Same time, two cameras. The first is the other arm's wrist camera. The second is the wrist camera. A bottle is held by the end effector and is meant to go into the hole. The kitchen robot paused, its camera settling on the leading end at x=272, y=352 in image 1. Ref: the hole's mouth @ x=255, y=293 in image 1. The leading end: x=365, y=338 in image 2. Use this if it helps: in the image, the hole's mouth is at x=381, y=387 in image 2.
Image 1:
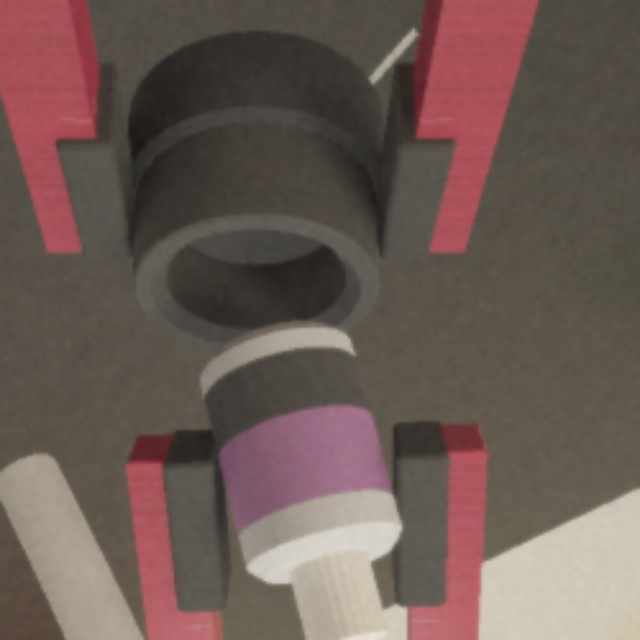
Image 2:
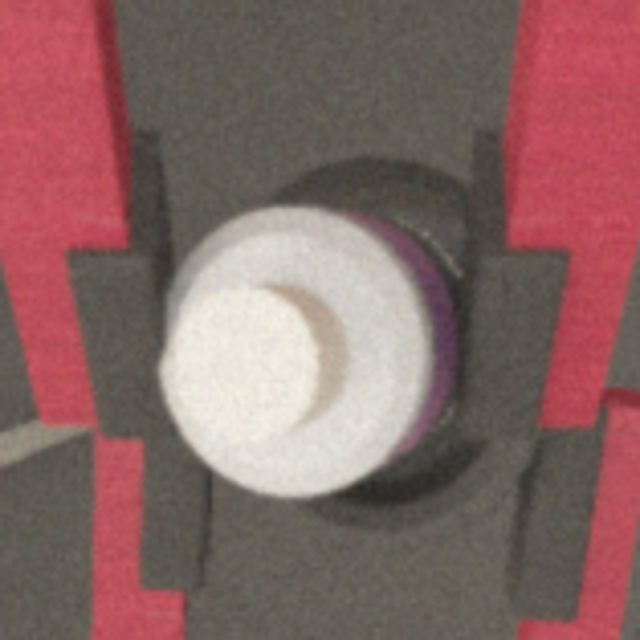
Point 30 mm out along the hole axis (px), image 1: x=255, y=483
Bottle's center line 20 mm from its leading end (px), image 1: x=305, y=477
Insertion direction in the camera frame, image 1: [0.00, -0.96, 0.29]
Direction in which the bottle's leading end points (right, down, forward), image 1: [-0.24, -0.96, 0.17]
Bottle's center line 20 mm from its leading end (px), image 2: x=319, y=348
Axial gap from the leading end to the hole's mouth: 6.2 mm
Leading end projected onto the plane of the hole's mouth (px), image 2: x=363, y=326
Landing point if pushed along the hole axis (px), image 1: x=272, y=315
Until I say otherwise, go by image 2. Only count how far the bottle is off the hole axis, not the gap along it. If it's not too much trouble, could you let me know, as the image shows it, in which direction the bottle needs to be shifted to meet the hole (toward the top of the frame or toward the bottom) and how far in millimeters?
Toward the bottom of the frame, 6.1 mm
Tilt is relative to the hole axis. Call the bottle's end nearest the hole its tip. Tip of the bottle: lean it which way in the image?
Left
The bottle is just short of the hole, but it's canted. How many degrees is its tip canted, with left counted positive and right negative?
-13°
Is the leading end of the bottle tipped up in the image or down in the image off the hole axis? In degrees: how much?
8 degrees down
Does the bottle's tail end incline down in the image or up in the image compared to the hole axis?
Up
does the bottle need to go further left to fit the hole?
no
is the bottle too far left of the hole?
yes
